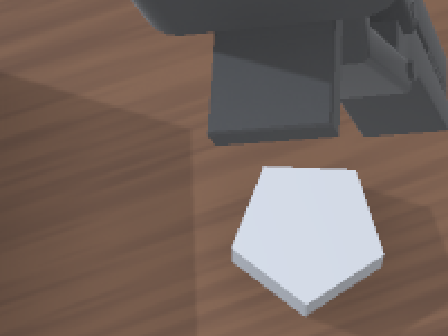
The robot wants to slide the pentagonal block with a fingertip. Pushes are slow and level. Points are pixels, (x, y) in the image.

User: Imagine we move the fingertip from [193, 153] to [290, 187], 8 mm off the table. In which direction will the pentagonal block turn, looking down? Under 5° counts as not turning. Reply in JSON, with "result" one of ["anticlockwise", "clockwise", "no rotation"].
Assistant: {"result": "clockwise"}
